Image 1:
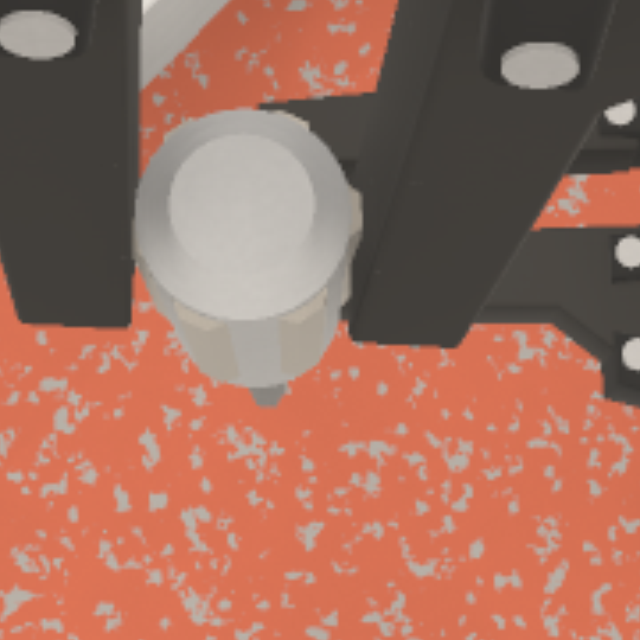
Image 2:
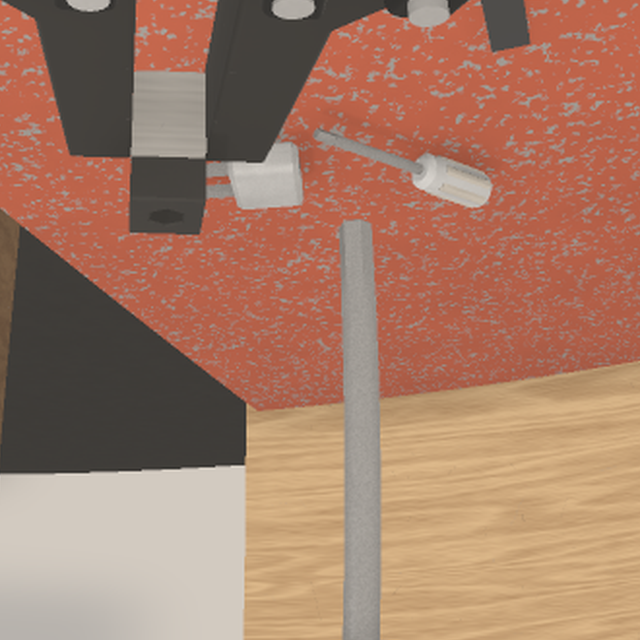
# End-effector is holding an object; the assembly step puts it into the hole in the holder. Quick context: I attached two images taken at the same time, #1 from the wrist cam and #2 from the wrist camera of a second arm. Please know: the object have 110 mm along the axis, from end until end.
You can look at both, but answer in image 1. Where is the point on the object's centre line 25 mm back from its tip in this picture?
[263, 364]
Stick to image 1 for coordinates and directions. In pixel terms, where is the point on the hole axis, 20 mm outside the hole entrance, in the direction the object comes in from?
[264, 149]
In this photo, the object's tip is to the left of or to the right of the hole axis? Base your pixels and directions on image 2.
right
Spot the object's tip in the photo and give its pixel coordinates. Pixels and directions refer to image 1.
[267, 390]
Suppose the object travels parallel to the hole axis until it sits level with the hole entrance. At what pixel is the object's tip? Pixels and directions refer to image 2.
[354, 222]
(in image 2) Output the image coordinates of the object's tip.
[354, 224]
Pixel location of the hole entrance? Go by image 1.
[256, 186]
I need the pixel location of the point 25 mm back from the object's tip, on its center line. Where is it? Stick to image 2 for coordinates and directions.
[361, 381]
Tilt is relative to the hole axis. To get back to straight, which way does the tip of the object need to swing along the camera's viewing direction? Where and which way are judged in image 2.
Away from the camera
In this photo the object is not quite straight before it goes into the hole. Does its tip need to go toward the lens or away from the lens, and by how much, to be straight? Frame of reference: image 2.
Away from the lens, 5°
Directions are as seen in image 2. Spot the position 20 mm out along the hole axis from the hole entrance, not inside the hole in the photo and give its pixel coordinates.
[163, 340]
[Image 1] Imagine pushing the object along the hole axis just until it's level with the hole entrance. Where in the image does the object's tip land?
[267, 390]
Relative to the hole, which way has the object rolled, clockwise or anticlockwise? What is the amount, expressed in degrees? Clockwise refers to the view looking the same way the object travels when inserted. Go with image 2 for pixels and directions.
5° clockwise
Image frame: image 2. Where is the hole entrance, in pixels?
[166, 218]
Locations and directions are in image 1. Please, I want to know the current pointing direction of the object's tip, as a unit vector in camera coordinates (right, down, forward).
[0.11, 0.15, 0.98]
